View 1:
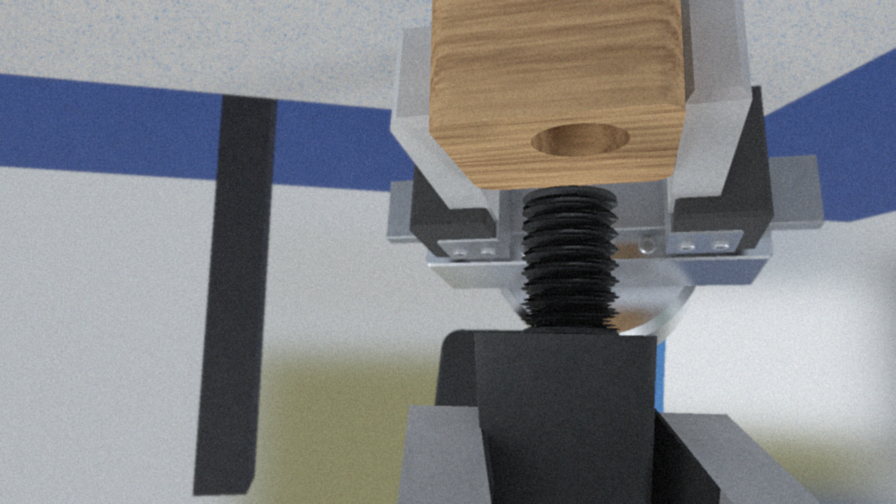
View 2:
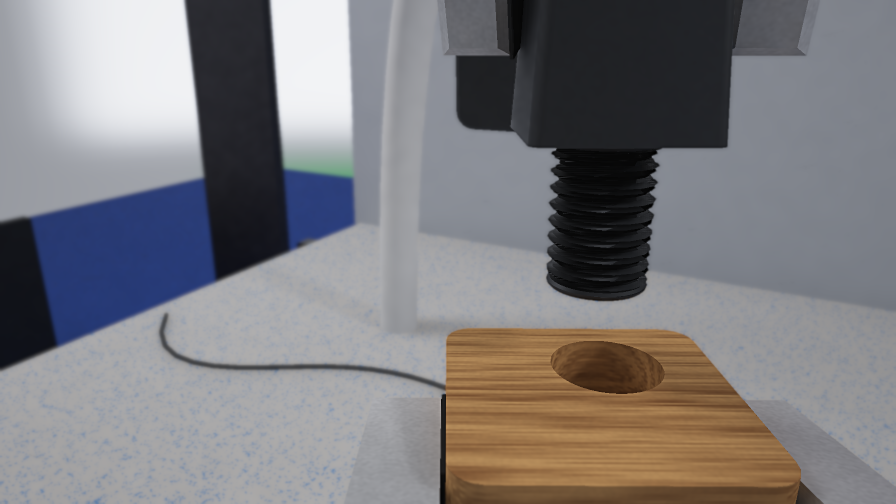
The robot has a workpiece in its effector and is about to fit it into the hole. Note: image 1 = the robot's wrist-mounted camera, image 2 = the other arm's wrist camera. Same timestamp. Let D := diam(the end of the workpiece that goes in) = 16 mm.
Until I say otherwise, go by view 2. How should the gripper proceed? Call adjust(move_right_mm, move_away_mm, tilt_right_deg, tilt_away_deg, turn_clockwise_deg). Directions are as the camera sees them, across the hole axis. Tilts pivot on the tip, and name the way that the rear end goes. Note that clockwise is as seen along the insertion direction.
adjust(2.8, -4.6, 1, 0, 0)
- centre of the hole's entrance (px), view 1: (579, 141)
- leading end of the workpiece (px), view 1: (569, 197)
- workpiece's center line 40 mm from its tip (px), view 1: (570, 446)
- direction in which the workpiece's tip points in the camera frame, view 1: [0.03, -0.98, 0.17]
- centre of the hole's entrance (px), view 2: (606, 365)
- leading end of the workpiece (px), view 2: (595, 284)
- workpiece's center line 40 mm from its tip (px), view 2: (615, 13)
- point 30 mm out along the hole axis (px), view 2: (624, 173)
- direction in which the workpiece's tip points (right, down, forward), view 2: [0.00, 0.95, 0.30]
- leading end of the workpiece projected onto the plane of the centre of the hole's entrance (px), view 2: (589, 349)
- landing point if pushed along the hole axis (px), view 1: (568, 131)
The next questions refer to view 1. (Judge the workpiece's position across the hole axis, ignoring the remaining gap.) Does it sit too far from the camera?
No.
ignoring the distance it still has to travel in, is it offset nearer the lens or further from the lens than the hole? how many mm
nearer the lens, 5.1 mm
